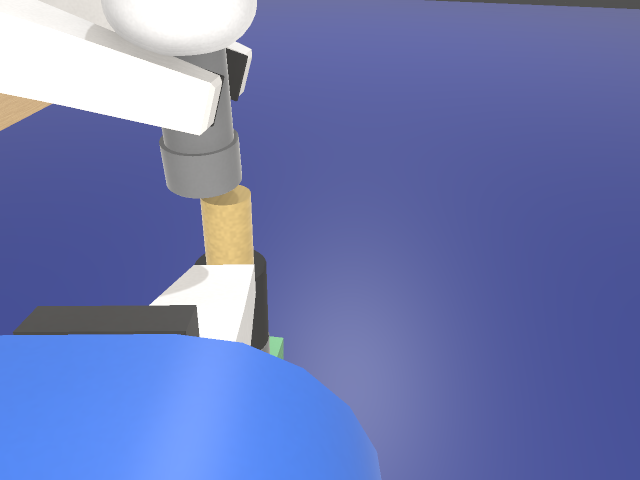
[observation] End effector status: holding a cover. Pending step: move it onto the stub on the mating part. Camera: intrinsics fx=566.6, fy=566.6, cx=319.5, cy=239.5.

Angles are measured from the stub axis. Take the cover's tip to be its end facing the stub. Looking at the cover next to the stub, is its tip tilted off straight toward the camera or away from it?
Its tip is tilted off away from the camera.
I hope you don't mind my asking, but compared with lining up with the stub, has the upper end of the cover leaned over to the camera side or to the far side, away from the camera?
Camera side
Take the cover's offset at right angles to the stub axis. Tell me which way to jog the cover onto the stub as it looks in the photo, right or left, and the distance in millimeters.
Right, 5.5 millimeters
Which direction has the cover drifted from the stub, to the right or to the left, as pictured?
It has drifted to the left.
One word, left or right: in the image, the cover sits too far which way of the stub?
left
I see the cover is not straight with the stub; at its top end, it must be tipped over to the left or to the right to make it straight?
It must be tipped to the right.
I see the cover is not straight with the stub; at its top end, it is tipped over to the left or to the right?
It is tipped to the left.
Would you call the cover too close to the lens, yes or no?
No
